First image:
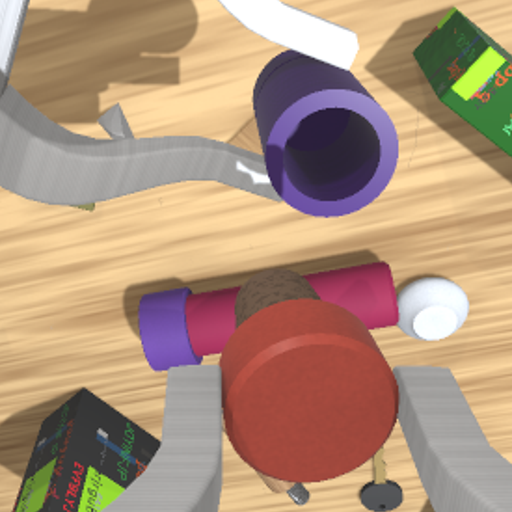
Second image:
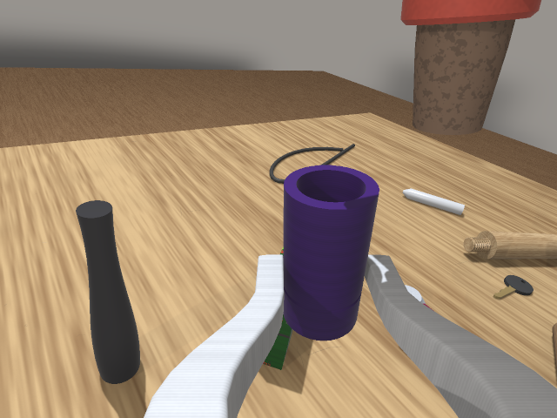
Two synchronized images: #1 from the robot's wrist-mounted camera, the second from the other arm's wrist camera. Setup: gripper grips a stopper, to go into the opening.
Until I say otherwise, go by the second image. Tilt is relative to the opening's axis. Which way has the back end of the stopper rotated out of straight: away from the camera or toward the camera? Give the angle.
Away from the camera, 1.8°
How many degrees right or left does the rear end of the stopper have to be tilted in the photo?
4.6° right.
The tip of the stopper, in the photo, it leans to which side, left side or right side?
right
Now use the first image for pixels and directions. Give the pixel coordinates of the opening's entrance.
(331, 155)
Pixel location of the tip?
(275, 306)
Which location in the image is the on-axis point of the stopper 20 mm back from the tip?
(295, 364)
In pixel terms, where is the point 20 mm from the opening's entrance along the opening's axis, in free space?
(350, 193)
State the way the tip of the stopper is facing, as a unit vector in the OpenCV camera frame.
[-0.06, -0.39, 0.92]
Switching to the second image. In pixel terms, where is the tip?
(446, 125)
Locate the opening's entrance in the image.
(330, 184)
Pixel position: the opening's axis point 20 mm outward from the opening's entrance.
(337, 106)
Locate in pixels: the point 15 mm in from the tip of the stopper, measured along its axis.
(458, 53)
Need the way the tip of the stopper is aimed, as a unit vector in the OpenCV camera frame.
[0.07, 0.88, 0.48]
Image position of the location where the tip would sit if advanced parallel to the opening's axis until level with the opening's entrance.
(429, 188)
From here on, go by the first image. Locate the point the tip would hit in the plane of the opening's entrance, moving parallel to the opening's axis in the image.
(268, 266)
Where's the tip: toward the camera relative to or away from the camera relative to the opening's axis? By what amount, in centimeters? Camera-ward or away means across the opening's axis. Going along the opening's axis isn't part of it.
1.80 cm away
